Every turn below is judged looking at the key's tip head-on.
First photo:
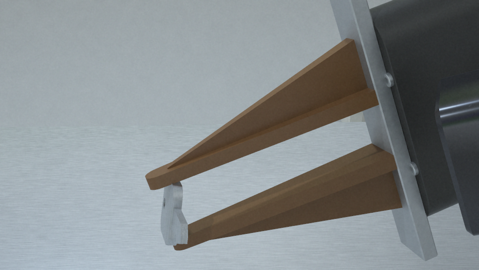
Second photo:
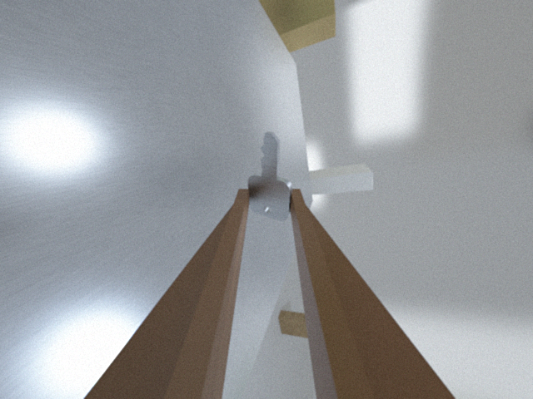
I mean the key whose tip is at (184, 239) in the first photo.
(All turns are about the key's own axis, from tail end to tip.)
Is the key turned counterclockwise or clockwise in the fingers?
Clockwise
